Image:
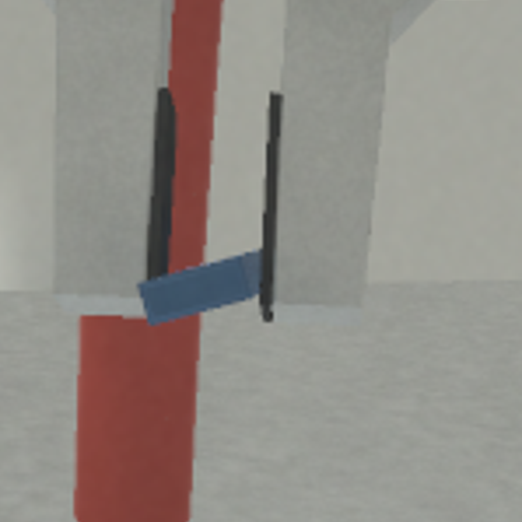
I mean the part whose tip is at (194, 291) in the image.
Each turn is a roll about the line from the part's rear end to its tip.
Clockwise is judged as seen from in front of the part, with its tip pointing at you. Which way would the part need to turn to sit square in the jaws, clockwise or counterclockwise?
clockwise
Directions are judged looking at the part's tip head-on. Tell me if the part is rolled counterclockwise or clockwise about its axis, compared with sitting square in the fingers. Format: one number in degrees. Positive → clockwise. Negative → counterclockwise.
-17.6
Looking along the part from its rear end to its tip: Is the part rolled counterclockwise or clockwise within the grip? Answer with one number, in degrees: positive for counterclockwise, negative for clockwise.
-17.6
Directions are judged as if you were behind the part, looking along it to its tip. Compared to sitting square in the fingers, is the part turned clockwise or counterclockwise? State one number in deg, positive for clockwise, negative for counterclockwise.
17.6
